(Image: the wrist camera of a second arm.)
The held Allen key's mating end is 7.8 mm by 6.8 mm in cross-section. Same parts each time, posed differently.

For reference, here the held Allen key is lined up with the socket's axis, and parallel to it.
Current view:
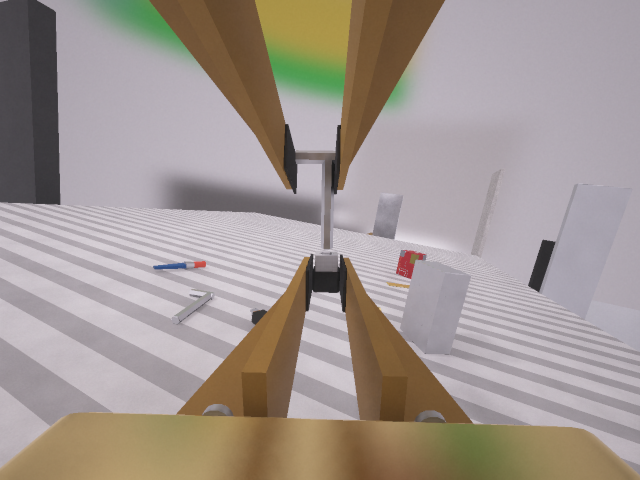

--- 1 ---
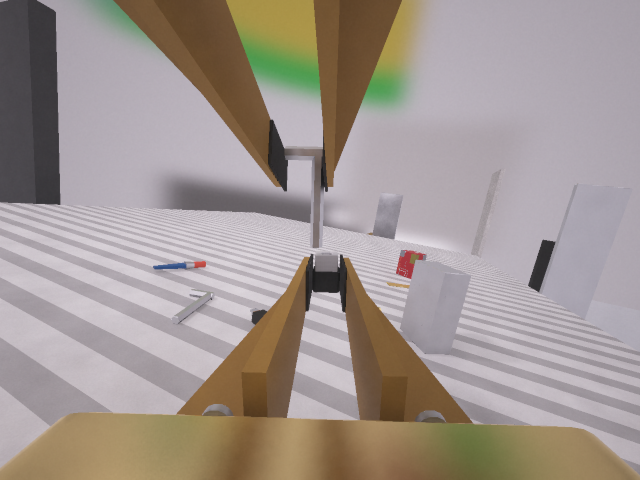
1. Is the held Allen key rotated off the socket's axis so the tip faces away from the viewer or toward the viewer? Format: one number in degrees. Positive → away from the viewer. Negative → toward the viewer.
0
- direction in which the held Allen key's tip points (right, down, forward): [-0.03, 0.98, 0.19]

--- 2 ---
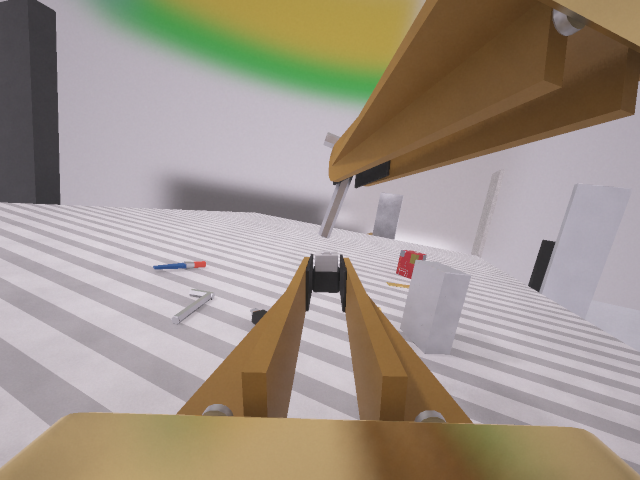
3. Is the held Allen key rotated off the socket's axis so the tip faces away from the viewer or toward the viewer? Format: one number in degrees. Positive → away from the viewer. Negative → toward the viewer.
0
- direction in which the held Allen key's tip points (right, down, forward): [-0.35, 0.92, 0.18]

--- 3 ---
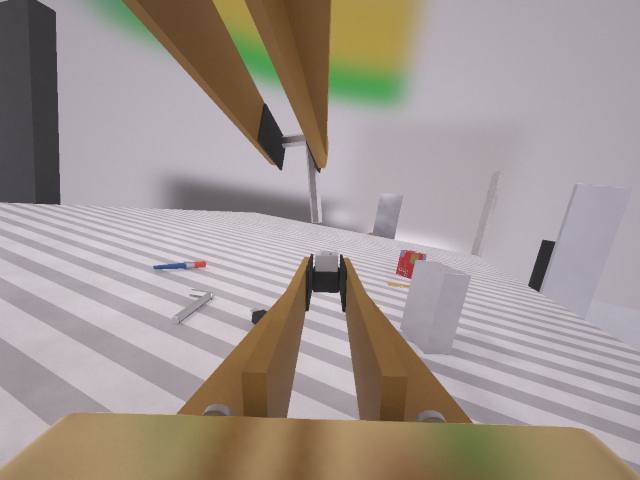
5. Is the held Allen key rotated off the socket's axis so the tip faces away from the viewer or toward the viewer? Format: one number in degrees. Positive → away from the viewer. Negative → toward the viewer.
0
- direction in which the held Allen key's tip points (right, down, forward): [0.07, 0.98, 0.19]

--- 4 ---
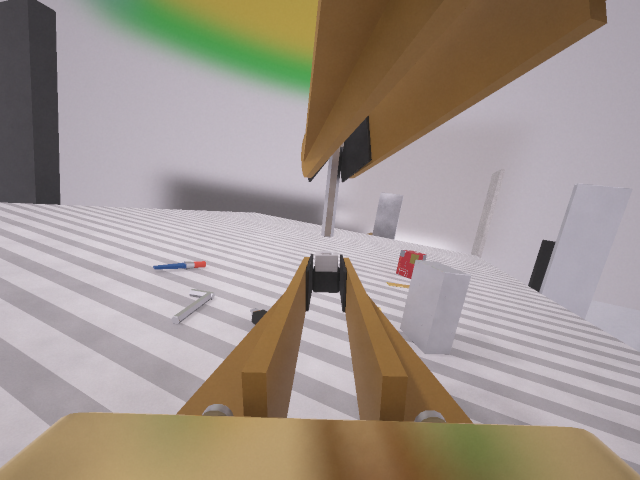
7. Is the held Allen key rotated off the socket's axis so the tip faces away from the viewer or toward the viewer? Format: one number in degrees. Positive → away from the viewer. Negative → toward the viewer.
0
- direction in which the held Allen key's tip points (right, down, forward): [-0.10, 0.98, 0.19]

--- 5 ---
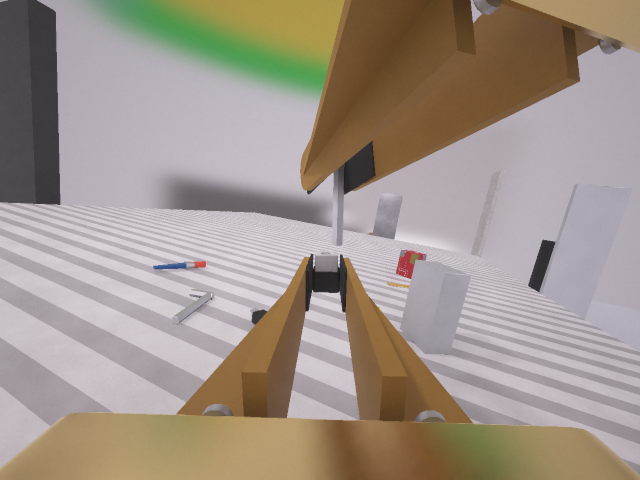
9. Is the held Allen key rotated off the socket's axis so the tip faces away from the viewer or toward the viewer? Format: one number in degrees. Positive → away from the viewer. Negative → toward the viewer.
0
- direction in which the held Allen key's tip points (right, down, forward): [-0.01, 0.98, 0.18]

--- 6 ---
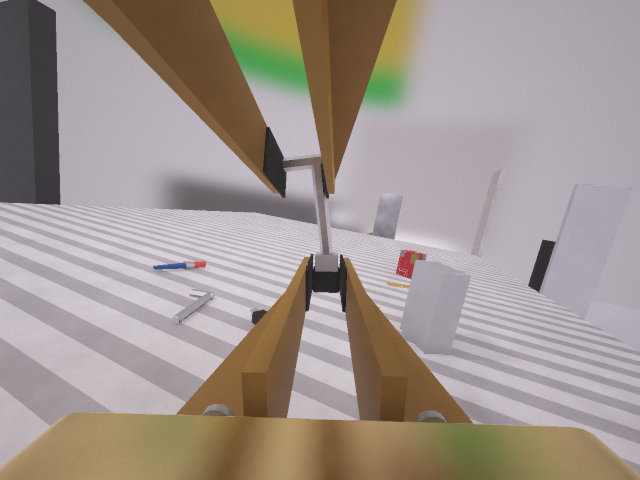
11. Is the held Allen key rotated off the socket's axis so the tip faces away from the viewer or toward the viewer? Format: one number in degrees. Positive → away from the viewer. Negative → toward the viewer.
4
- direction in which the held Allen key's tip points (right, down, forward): [0.10, 0.96, 0.24]

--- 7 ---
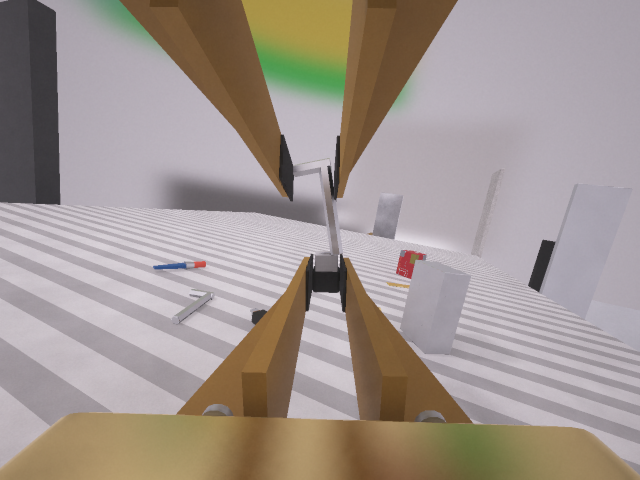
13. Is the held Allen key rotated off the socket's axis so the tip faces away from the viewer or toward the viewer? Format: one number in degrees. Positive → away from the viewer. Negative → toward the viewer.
-12
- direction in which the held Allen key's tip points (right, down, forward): [0.14, 0.99, -0.02]
